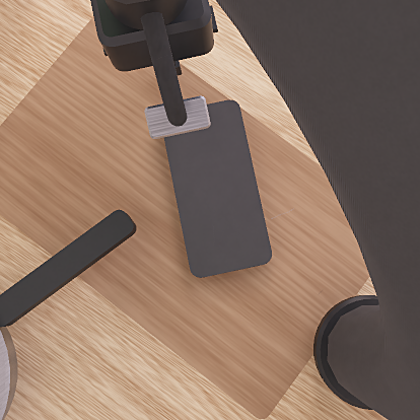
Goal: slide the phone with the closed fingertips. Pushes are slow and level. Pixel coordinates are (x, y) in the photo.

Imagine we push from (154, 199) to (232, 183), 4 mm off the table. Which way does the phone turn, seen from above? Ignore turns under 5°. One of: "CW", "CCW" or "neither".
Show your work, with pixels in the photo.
In the photo, it goes mostly right.
The center of mass is at (215, 187).
The push's line passes through the center of mass.
Pushing right, through the center of mass, slides it with almost no turn.
Answer: neither
